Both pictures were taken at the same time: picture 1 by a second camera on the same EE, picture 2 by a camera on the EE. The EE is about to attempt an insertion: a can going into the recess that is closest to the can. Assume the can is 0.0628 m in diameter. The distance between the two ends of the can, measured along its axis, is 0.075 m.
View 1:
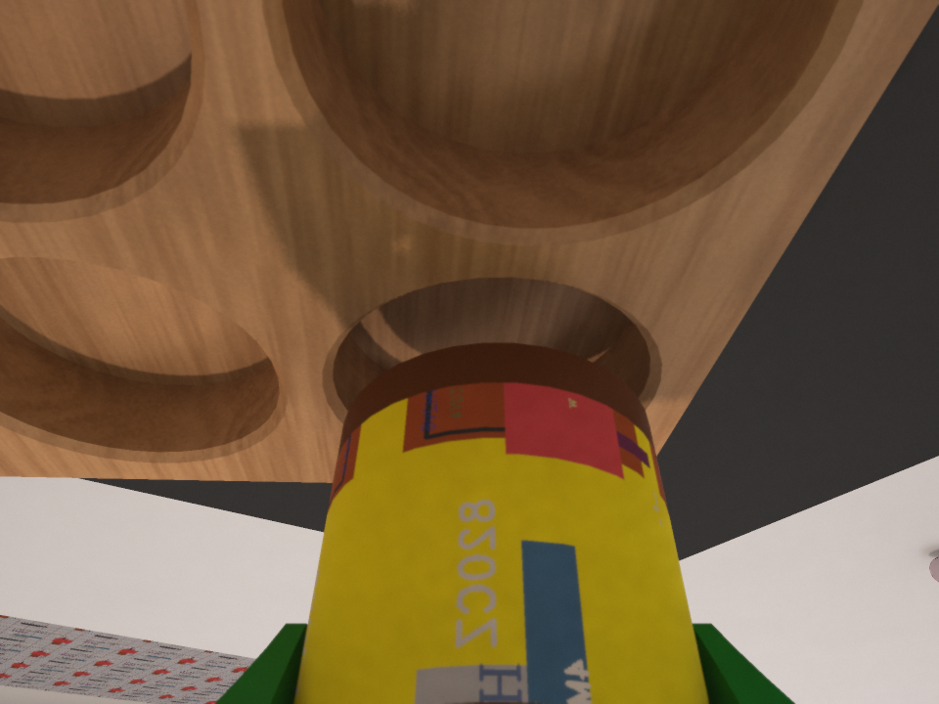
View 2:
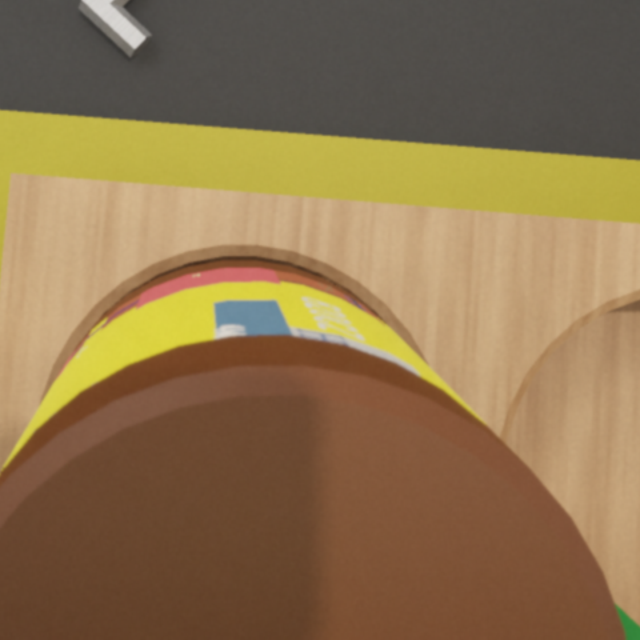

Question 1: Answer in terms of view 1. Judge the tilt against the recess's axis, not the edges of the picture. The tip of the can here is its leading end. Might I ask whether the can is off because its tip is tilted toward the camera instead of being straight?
No
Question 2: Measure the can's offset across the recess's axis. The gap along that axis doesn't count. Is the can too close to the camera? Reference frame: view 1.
No.
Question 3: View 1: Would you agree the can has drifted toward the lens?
No
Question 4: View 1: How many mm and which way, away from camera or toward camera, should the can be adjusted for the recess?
2.4 mm toward the camera.
